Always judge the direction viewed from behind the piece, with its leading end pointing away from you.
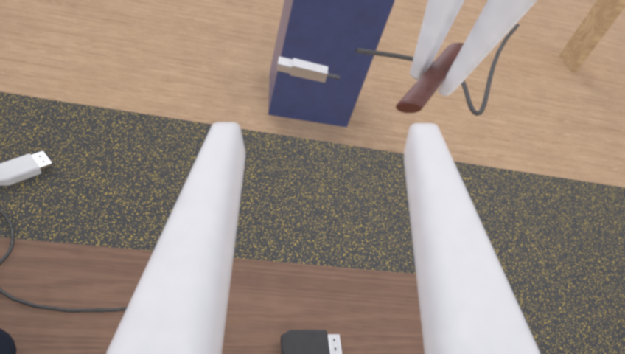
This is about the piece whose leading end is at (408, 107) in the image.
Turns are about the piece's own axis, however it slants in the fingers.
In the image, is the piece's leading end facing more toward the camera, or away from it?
toward
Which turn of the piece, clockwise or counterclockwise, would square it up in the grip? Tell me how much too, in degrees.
counterclockwise, 31 deg
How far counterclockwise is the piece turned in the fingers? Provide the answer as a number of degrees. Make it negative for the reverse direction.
-31
